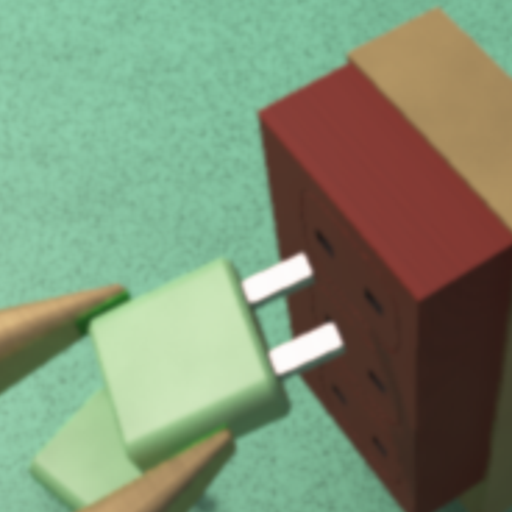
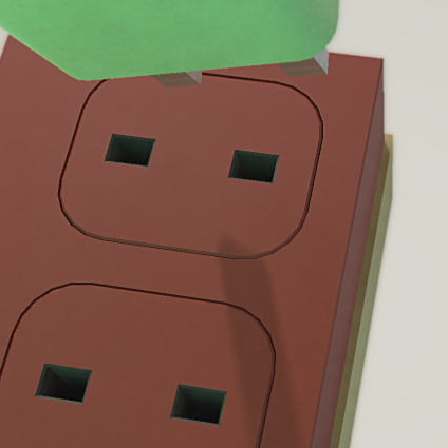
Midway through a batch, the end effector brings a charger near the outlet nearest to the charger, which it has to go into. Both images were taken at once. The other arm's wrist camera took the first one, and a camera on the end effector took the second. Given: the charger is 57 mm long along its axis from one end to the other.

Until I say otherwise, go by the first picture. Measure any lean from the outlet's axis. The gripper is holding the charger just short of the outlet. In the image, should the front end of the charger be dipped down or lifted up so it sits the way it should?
up

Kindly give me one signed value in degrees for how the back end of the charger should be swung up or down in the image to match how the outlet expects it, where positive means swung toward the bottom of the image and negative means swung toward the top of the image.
+6°

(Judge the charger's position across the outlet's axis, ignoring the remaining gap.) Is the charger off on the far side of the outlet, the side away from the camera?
No

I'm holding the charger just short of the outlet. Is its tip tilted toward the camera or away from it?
Toward the camera.

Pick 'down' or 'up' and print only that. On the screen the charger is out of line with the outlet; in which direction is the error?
down

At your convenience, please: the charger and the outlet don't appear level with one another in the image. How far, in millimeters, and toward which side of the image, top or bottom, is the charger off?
Toward the bottom, 3.2 mm

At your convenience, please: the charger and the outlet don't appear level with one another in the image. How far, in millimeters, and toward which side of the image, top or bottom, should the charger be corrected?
Toward the top, 3.2 mm
